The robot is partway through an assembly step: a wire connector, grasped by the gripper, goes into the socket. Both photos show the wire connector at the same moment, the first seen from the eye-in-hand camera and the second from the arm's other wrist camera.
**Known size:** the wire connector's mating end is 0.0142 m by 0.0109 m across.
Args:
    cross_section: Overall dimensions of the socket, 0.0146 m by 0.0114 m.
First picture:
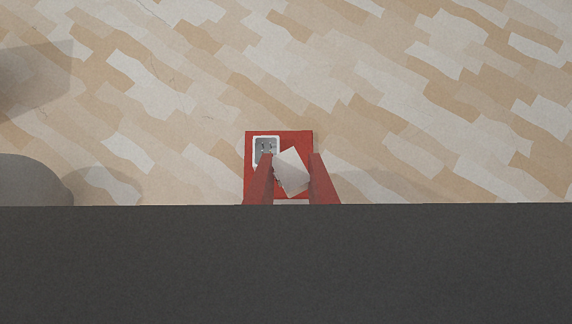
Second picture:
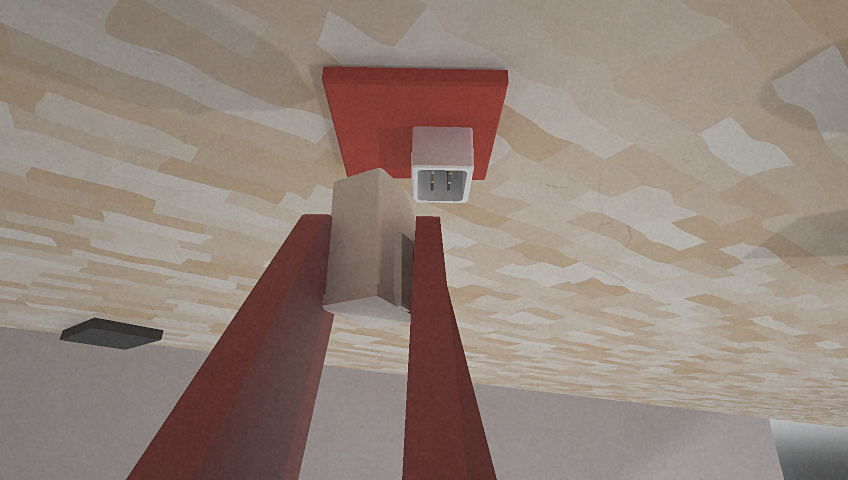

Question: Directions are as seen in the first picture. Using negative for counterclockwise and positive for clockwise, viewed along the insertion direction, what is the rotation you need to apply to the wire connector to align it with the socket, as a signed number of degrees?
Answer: +27°
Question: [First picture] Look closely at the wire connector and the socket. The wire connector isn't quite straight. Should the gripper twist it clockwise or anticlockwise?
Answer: clockwise
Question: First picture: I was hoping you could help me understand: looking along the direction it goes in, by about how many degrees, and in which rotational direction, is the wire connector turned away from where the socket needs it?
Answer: 27° counterclockwise
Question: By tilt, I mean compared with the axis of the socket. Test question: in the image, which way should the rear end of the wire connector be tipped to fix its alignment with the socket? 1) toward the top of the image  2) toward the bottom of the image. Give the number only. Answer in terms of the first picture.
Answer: 1
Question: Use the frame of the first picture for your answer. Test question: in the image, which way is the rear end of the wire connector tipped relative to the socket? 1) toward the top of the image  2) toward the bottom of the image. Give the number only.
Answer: 2
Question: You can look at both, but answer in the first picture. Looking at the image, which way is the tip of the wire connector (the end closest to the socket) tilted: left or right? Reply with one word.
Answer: right
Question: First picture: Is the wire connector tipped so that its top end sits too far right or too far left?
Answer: left
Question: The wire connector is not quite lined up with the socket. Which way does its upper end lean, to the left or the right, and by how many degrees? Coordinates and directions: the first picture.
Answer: To the left, 2°
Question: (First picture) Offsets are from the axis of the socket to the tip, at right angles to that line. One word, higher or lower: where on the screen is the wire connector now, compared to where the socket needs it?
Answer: lower
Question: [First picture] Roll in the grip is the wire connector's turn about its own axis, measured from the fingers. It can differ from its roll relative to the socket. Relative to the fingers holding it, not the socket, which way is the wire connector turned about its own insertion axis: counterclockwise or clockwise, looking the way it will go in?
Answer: Counterclockwise
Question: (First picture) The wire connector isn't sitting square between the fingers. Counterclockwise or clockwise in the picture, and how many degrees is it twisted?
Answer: Counterclockwise, 27°
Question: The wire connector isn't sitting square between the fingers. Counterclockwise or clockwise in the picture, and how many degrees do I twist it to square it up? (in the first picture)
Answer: Clockwise, 27°
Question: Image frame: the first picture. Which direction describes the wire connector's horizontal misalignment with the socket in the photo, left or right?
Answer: Right
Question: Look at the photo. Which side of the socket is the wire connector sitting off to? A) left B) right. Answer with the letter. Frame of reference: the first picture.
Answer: B
